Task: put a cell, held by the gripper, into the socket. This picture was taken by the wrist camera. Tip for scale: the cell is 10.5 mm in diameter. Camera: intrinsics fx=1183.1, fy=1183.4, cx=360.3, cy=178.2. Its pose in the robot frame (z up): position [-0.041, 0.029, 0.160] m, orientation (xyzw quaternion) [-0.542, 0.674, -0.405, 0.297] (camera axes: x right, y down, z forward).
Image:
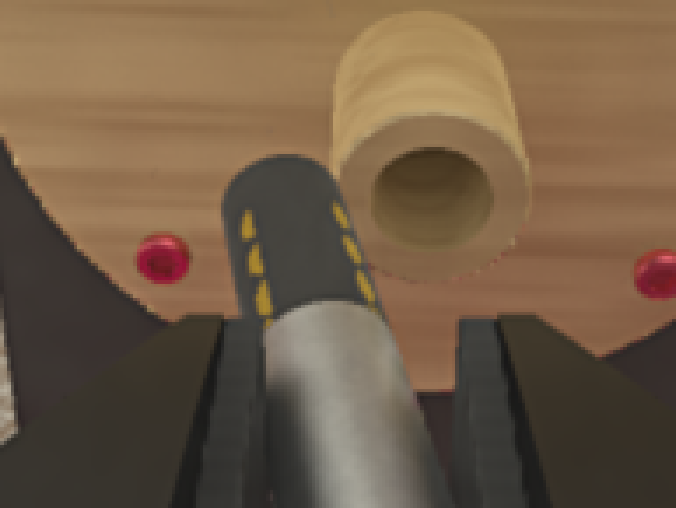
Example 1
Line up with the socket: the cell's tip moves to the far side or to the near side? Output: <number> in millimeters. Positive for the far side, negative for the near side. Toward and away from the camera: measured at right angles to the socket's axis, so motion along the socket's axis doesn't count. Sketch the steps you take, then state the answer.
Tip at (281, 205), socket at (431, 201)
Gap along the axis ≈ 5.9 mm
Pushed straight in, it lands at (285, 171)
Its miss has a component of 29.1 px to the near side
Scale that way ≈ 9.51 px/mm
Offset = 29.1 / 9.51 = 3.1 mm
So: 3.1

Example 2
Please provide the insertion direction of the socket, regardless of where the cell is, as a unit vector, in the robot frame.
[0.97, -0.24, 0.00]

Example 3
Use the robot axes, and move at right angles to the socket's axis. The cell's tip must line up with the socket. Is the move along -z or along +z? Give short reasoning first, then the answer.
Move right ≈ 13.3 mm, along [-0.24, -0.97, 0.03]
Move to the far side ≈ 3.1 mm, along [-0.01, -0.03, -1.00]
z: 13.3 × 0.03 + 3.1 × -1.0 = -2.7 mm
So: -z

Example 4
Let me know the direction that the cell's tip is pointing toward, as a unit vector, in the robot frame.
[1.00, -0.04, 0.00]

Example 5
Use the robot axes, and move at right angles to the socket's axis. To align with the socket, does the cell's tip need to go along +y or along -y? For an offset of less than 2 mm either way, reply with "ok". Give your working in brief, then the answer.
Move right ≈ 13.3 mm, along [-0.24, -0.97, 0.03]
Move to the far side ≈ 3.1 mm, along [-0.01, -0.03, -1.00]
y: 13.3 × -0.97 + 3.1 × -0.03 = -13.0 mm
So: -y

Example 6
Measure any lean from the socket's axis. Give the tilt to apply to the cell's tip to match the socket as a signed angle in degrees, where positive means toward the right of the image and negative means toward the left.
+11°

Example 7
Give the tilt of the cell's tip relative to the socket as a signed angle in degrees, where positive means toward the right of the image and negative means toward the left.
-11°
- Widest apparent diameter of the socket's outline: 124 px
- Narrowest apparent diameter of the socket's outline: 105 px
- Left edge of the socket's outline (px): (369, 201)
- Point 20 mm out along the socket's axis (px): (444, 334)
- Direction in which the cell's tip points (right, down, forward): [-0.20, -0.49, 0.85]
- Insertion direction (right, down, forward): [0.00, -0.50, 0.87]
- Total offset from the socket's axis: 13.7 mm
